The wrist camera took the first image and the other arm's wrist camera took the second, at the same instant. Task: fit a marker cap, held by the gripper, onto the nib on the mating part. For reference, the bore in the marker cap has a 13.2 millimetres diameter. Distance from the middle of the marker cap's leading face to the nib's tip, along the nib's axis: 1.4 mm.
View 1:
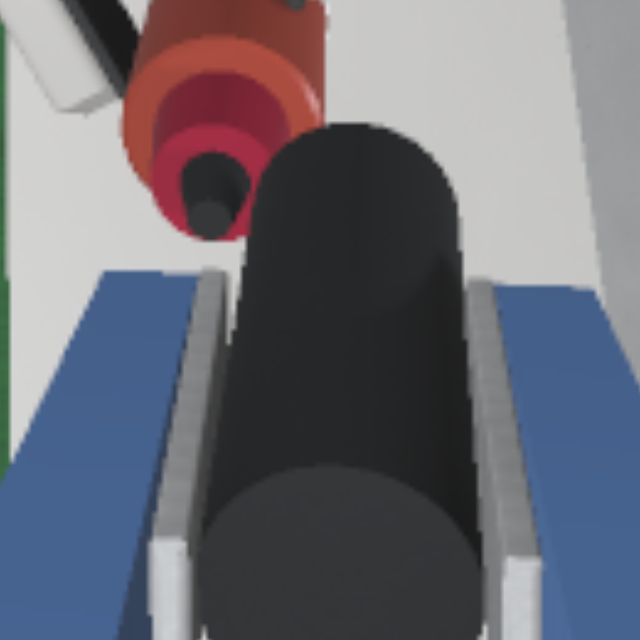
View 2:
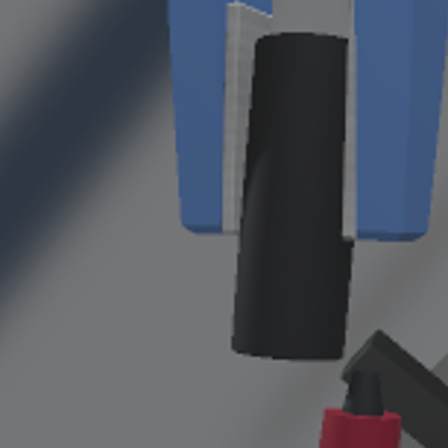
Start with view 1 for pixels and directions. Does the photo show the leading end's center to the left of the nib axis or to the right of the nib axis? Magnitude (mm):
12 mm right
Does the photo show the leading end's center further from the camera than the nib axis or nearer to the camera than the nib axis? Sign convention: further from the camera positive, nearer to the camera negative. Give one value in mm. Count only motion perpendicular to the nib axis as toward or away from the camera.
-2
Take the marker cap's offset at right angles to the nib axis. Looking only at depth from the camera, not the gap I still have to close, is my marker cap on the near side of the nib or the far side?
It's on the near side.
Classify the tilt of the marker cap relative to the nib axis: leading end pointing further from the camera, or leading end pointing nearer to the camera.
further
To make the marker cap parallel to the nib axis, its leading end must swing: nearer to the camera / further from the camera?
nearer
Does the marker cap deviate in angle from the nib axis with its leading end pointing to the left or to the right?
right
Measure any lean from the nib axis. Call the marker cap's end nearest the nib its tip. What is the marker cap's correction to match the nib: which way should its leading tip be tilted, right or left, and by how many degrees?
Left, 1.7 degrees
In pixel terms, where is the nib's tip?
(209, 220)
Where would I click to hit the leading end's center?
(354, 216)
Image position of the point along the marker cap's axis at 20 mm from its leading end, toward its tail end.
(349, 347)
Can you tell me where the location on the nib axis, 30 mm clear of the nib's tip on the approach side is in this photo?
(179, 444)
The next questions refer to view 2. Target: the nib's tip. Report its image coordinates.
(366, 371)
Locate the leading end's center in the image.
(287, 353)
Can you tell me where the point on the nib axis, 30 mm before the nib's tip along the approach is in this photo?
(382, 168)
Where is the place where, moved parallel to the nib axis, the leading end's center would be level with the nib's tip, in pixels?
(286, 363)
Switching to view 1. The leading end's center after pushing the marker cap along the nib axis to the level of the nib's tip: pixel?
(354, 207)
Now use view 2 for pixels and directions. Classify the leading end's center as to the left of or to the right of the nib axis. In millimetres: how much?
12 mm left
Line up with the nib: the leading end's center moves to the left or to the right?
right
